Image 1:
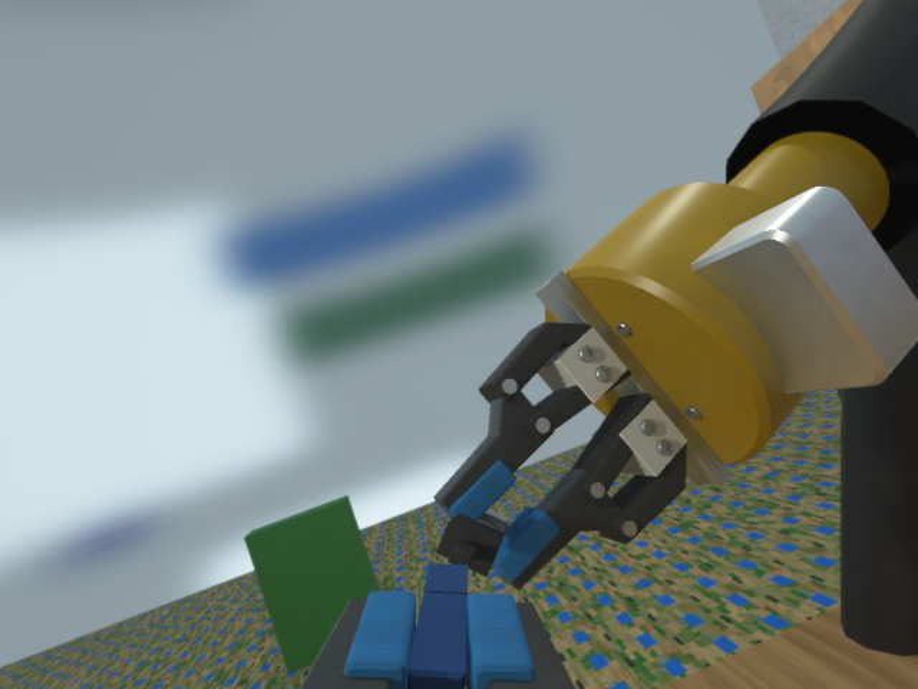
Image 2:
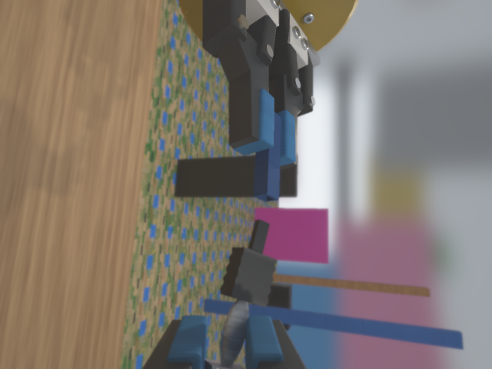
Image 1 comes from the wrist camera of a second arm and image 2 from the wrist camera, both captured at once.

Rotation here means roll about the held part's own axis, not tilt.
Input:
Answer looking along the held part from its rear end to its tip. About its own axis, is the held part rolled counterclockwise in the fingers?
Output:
no
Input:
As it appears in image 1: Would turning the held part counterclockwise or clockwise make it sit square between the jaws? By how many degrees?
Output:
29 degrees clockwise
